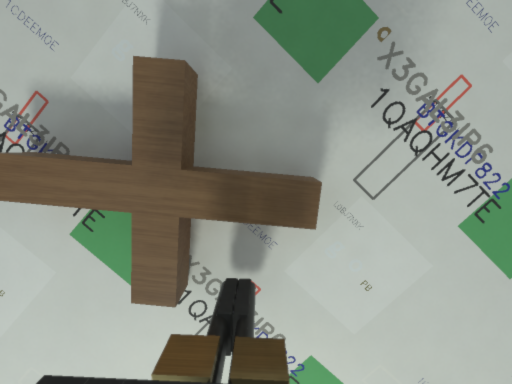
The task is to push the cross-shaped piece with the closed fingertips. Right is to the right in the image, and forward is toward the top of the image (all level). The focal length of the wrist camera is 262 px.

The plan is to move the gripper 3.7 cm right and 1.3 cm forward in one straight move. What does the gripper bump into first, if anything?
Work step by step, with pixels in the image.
Path of the gripper's tip: (238, 295) to (310, 272)
Height above the table: 1.3 cm to 1.3 cm
Nothing is in the way.
Answer: Nothing

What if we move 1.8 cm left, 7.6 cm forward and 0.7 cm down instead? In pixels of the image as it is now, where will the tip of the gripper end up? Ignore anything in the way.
(201, 148)

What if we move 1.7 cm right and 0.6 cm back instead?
(270, 306)

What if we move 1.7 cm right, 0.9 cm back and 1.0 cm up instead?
(270, 325)

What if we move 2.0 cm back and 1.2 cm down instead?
(240, 315)

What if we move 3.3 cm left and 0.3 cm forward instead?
(175, 288)
